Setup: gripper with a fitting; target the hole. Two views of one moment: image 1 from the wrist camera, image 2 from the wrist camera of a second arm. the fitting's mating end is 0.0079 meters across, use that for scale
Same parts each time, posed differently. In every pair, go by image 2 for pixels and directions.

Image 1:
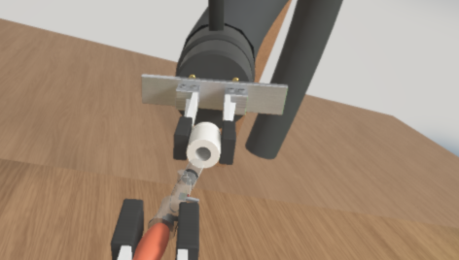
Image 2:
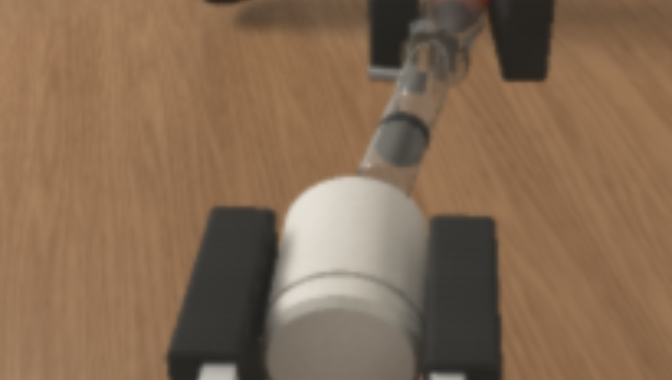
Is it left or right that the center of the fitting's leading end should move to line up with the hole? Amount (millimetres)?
left, 3 mm

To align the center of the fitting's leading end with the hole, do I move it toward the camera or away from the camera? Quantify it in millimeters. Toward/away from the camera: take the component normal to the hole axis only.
0 mm
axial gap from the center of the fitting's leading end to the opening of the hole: 11 mm

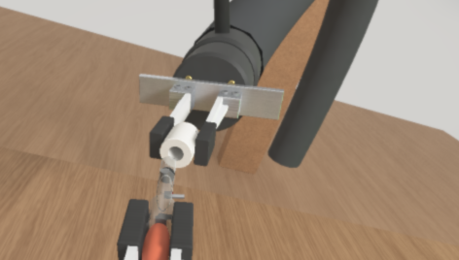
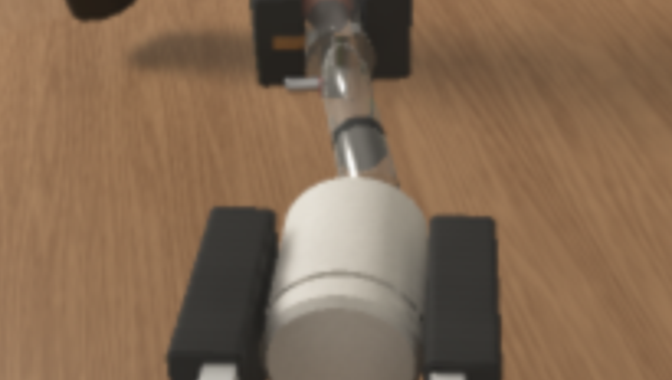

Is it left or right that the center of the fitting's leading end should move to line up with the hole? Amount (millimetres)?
left, 1 mm

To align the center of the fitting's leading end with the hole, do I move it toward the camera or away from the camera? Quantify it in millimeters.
0 mm
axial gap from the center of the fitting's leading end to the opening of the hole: 10 mm

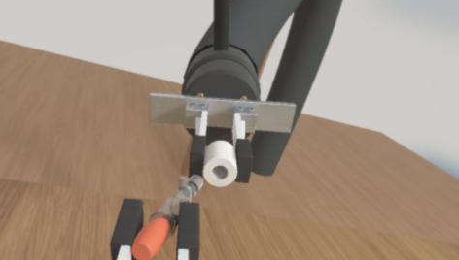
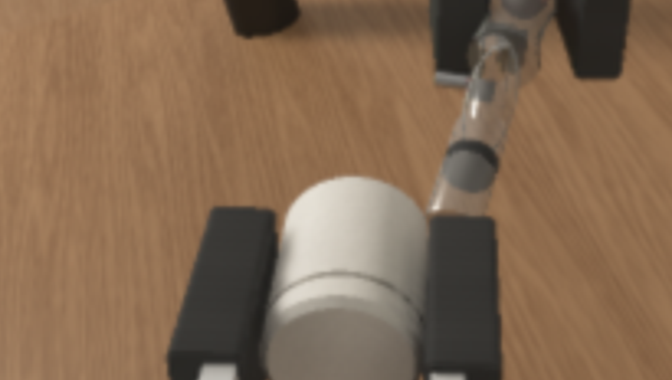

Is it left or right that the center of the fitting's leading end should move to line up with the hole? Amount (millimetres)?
left, 12 mm

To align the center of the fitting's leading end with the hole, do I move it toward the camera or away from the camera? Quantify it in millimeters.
toward, 3 mm
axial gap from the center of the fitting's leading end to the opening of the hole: 6 mm

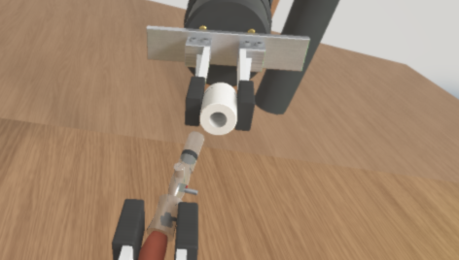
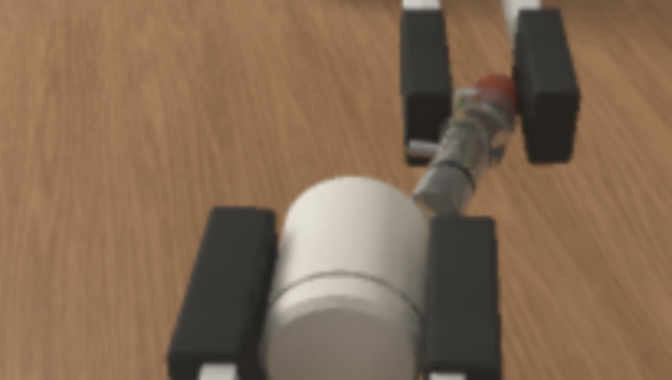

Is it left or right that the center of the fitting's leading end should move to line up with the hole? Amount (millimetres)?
left, 10 mm

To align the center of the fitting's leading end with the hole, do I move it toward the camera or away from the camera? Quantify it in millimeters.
toward, 4 mm
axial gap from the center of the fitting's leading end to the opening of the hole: 11 mm
